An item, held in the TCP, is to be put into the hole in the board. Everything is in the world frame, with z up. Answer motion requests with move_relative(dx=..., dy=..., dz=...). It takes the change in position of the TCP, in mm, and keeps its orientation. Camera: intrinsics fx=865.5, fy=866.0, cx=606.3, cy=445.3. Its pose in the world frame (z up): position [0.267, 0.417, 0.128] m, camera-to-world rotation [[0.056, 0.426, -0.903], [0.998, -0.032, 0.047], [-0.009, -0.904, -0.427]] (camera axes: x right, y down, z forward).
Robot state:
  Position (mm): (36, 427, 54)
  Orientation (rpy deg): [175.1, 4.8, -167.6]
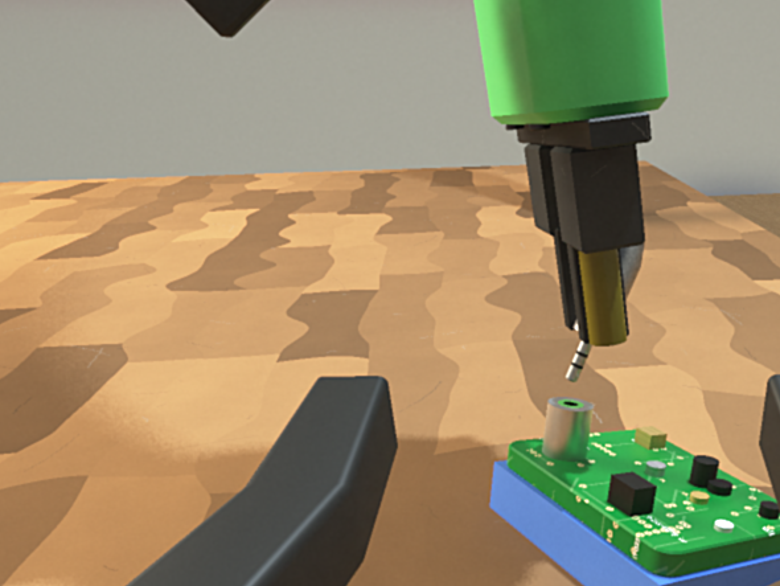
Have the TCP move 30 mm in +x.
move_relative(dx=30, dy=0, dz=0)
